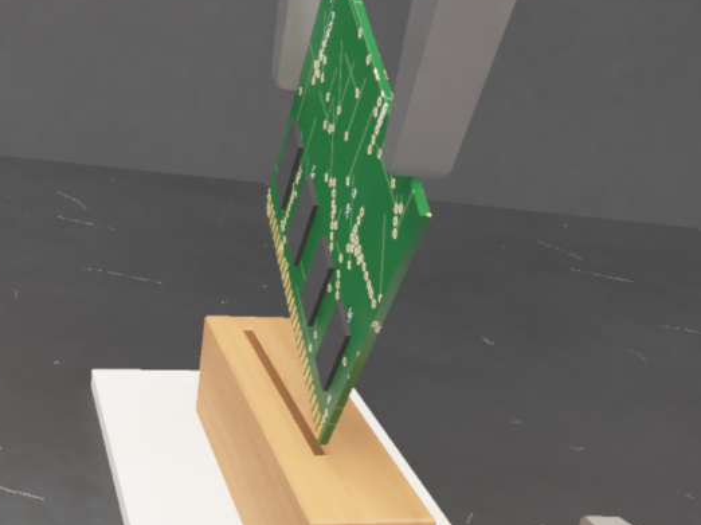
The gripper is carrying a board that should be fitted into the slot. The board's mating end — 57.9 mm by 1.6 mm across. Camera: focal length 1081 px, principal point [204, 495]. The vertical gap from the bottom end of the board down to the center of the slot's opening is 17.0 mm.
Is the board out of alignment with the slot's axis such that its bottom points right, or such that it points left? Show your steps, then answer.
Bottom at [294, 316]
50 mm back along its center line: [369, 97]
If it were straight, that would be at [337, 29]
The difference has a component of 39.5 px right
At about 6.42 px/mm, that's 39.5 / 6.42 = 6.2 mm
Its back end leans asin(6.2 / 50) = 7° that way, so its bottom points left
Answer: left

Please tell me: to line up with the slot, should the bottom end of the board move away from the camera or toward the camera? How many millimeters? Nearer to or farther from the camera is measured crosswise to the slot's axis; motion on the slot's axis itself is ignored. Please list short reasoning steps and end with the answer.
Bottom at [294, 316], slot at [281, 383]
Gap along the axis ≈ 17.0 mm
Pushed straight in, it lands at [281, 398]
Its miss has a component of 14.2 px toward the camera
Scale that way ≈ 2.08 px/mm
Offset = 14.2 / 2.08 = 6.8 mm
Answer: 6.8 mm away

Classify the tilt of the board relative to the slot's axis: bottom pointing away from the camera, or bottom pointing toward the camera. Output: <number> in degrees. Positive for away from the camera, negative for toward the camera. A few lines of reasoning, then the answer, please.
If it were straight, the board would be seen about 70° from end-on
It's seen about 43° from end-on
Its back end leans 70 - 43 = 27° toward the camera, so its bottom points away from the camera
Answer: 27
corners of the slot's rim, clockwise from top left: [244, 328], [253, 328], [327, 452], [315, 452]
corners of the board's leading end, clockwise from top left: [265, 207], [273, 207], [326, 441], [317, 441]
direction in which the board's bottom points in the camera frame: [-0.15, 0.51, 0.85]
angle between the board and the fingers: 29°
